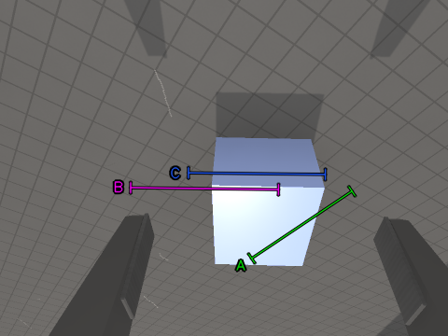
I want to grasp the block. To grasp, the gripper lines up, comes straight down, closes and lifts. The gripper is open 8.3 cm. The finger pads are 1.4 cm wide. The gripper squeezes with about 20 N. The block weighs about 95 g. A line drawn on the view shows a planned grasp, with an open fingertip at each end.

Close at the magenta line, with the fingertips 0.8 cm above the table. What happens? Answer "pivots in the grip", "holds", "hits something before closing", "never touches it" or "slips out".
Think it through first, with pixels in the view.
Open fingertips: [130, 187] and [278, 189]
Way in: a finger hits the block at [284, 235].
Answer: hits something before closing
